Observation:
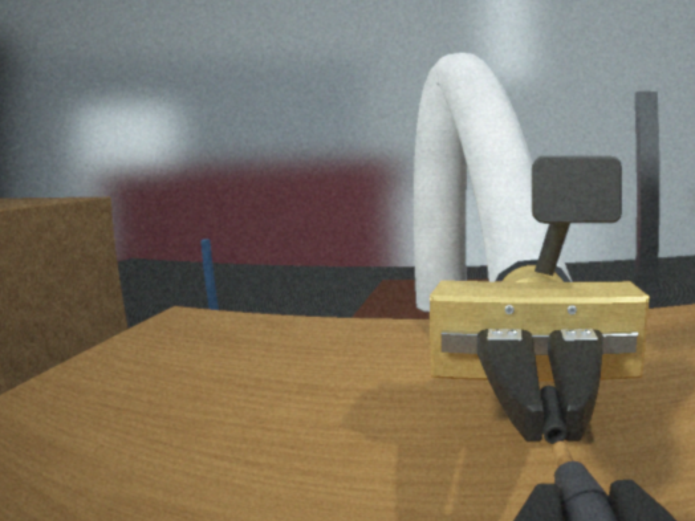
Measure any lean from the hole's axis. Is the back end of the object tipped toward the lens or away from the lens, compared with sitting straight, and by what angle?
Away from the lens, 3.5°

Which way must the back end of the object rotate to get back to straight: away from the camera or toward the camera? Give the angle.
Toward the camera, 3.5°

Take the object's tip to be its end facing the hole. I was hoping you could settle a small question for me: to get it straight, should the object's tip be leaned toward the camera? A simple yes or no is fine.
No

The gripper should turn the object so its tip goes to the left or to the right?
So the tip goes to the right.

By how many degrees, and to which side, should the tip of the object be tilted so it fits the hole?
7.0° to the right

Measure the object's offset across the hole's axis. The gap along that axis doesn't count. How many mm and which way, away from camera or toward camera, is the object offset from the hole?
3.8 mm toward the camera.

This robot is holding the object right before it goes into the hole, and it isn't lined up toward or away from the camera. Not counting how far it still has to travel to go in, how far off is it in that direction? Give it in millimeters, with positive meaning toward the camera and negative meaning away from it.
+3.8 mm

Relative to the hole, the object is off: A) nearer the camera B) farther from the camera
A
